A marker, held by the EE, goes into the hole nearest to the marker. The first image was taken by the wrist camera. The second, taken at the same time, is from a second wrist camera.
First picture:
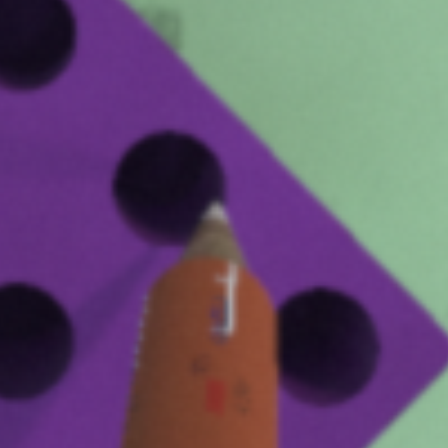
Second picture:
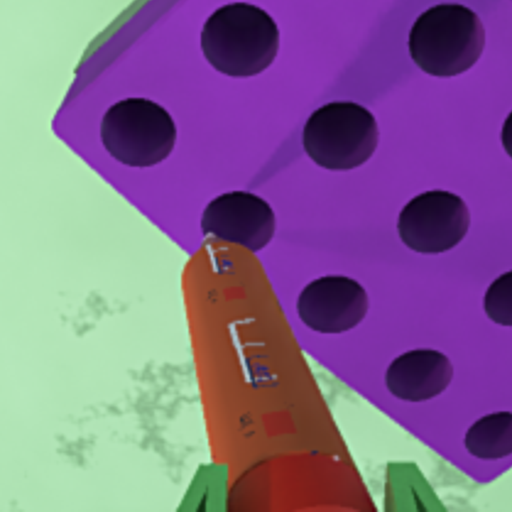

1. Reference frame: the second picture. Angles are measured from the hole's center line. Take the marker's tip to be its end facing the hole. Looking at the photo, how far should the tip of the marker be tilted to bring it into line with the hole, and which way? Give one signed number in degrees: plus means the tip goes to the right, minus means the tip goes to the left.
6.3°
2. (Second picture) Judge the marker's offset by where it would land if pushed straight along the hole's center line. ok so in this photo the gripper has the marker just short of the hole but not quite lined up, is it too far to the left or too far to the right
too far to the left
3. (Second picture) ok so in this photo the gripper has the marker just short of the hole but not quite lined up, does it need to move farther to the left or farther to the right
farther to the right
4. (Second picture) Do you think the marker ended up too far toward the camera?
Yes
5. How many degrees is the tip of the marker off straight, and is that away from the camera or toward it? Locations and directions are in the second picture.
14.3°, away from the camera
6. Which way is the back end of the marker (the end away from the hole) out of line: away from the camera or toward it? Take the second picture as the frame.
Toward it
